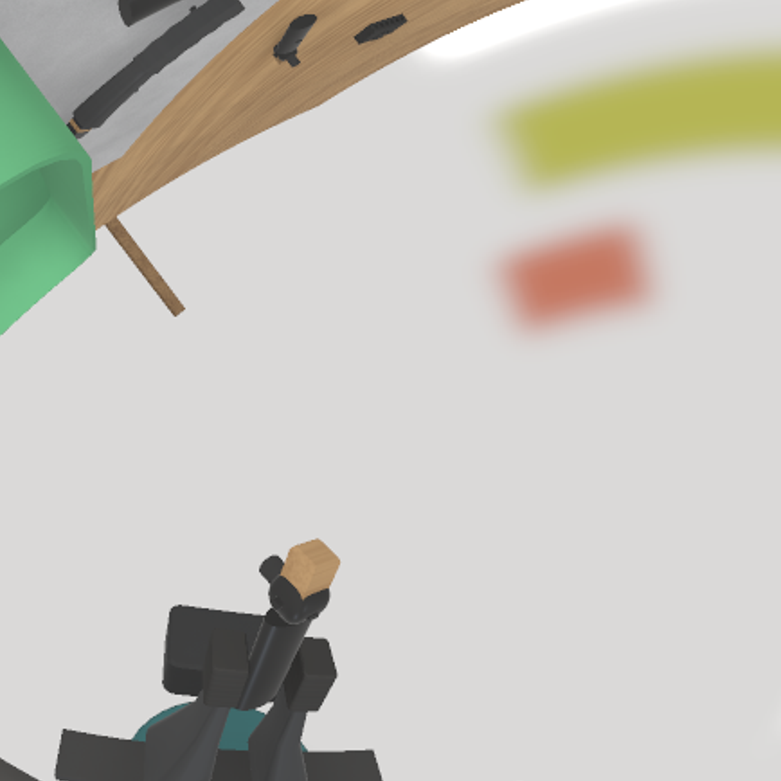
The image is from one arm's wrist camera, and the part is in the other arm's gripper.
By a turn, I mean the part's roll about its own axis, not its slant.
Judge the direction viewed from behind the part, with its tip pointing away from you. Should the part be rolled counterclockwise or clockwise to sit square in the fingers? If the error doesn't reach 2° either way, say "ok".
Counterclockwise

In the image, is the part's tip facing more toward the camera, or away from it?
Toward

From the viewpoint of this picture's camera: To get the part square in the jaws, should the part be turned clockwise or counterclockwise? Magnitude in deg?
Clockwise, 32°
